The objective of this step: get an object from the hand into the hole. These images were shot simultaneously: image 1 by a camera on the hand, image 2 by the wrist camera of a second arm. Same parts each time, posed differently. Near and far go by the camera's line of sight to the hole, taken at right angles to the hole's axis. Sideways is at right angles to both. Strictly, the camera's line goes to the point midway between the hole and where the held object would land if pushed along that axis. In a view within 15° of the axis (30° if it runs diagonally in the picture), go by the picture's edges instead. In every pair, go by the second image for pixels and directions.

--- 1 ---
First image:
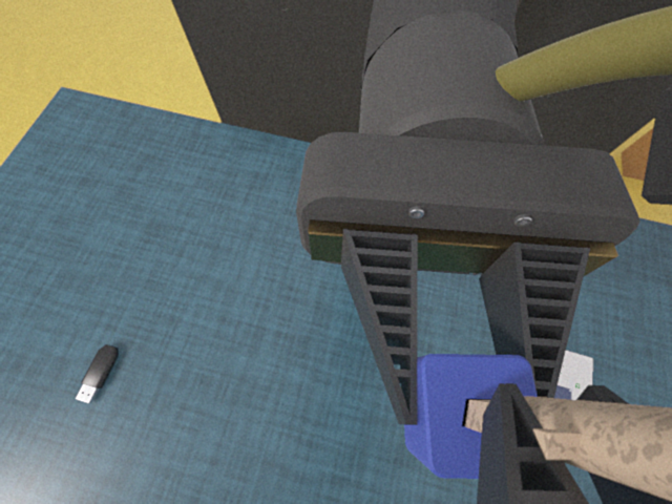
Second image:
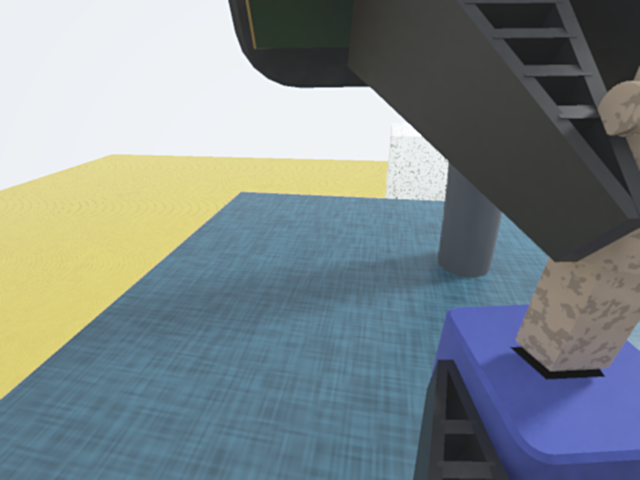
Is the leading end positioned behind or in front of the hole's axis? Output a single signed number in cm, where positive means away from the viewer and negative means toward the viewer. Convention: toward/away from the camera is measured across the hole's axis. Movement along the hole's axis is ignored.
0.00
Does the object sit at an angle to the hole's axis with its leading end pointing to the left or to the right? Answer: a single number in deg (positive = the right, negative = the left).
0
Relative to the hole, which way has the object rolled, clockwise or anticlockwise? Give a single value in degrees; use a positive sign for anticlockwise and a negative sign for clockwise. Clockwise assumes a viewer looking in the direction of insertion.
0

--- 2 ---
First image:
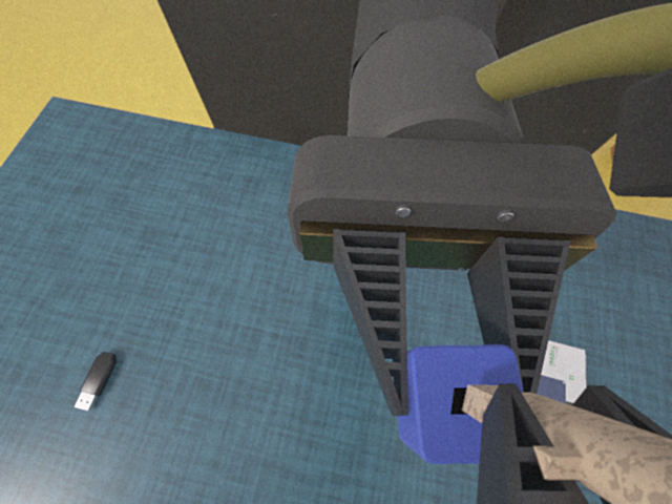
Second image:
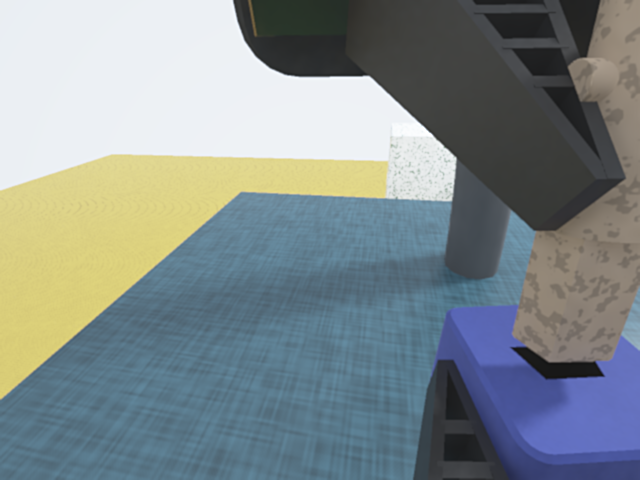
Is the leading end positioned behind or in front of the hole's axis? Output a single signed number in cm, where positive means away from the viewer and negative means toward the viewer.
-0.20
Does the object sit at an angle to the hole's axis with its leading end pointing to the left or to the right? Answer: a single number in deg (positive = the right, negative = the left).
7
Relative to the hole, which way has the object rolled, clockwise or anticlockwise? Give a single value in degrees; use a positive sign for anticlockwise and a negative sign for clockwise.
-2

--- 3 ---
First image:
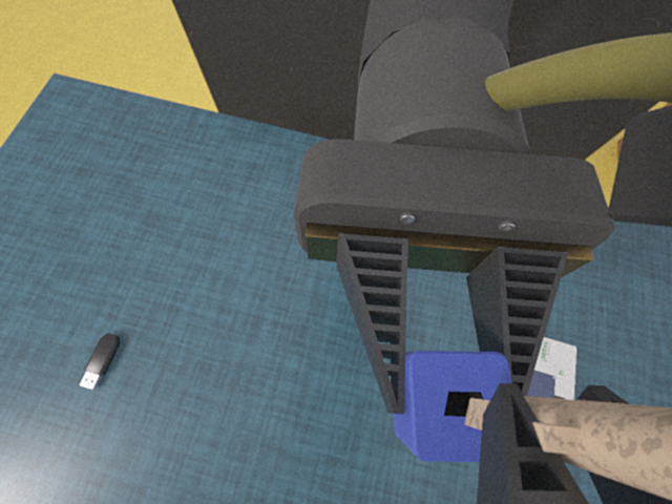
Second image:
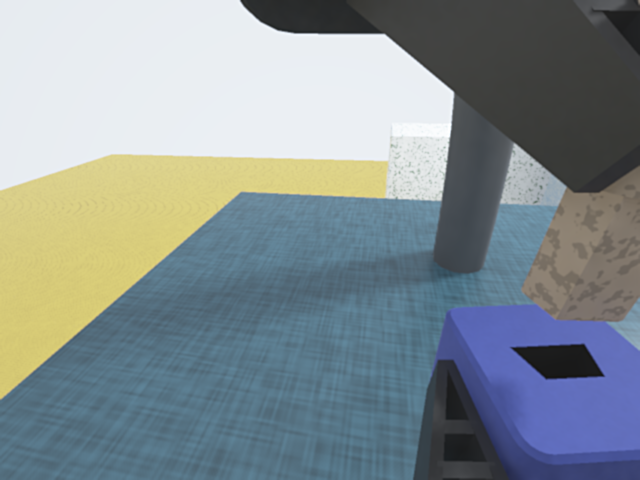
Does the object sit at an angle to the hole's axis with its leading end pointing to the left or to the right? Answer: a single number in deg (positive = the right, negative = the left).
-2
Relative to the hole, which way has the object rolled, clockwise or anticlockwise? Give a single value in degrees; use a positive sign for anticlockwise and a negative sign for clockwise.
-5

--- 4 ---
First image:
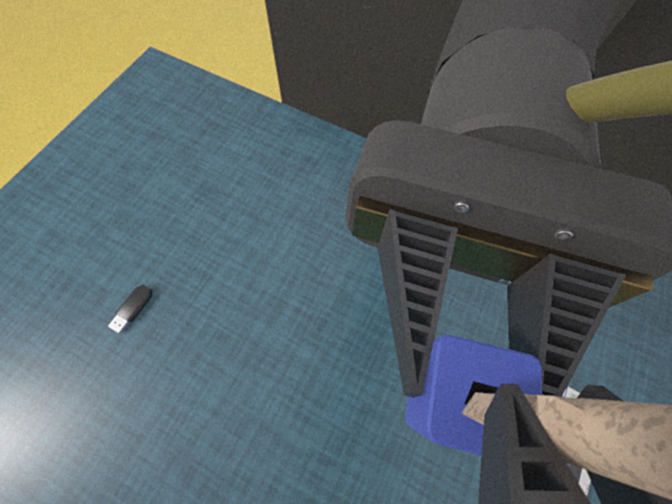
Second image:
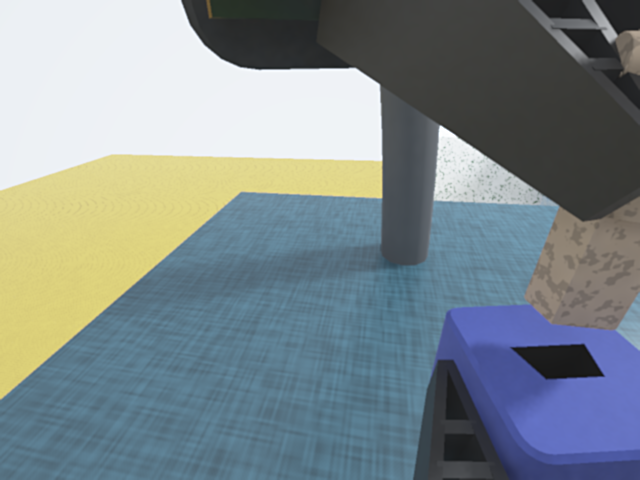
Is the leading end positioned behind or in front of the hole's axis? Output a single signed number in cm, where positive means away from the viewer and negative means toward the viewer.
0.48
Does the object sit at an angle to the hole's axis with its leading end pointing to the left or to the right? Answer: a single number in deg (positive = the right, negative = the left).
0
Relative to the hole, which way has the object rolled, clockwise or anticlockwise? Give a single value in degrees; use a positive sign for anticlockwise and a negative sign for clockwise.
-13

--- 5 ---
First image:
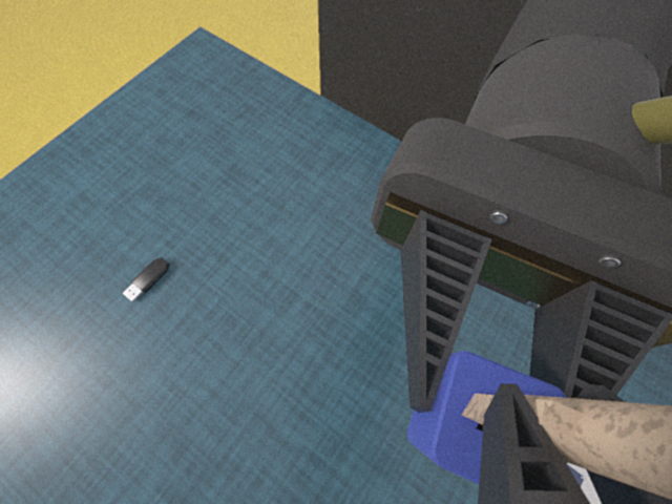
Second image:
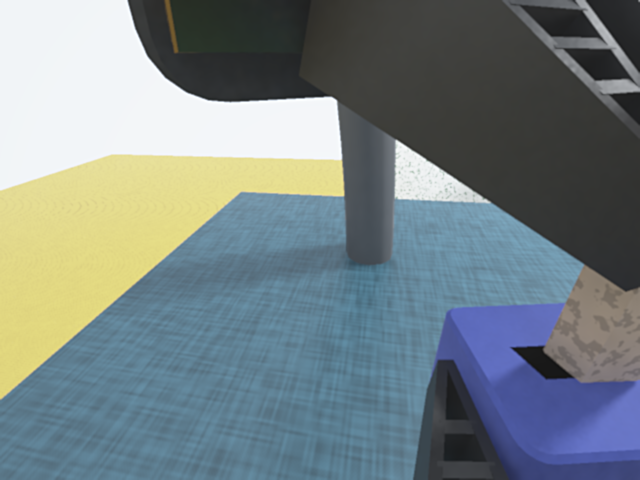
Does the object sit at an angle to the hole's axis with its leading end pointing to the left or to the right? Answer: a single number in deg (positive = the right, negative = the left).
0
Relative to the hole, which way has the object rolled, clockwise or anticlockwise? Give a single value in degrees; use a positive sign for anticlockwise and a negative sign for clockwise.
-1

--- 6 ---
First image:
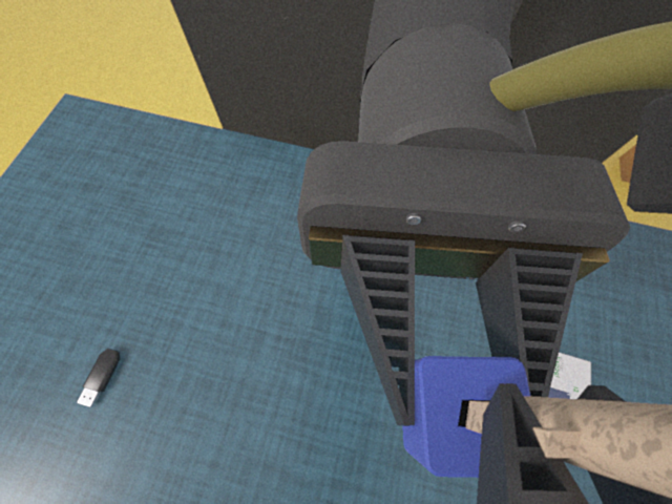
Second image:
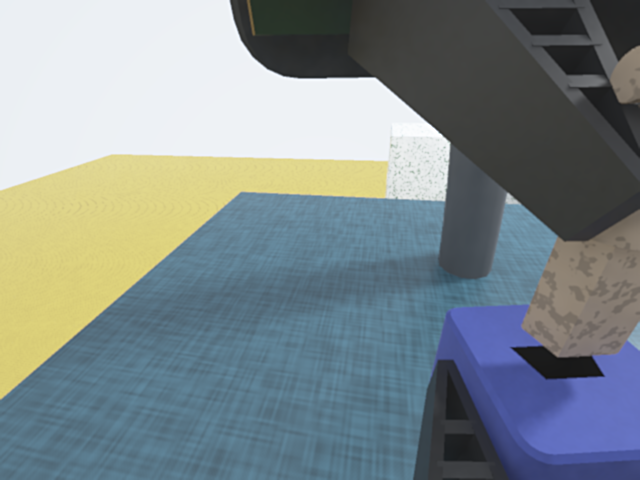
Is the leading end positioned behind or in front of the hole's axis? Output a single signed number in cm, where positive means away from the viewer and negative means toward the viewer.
0.00
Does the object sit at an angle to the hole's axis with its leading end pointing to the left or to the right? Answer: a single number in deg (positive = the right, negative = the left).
0
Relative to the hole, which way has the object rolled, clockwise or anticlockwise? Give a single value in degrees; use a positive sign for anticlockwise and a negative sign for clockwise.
0
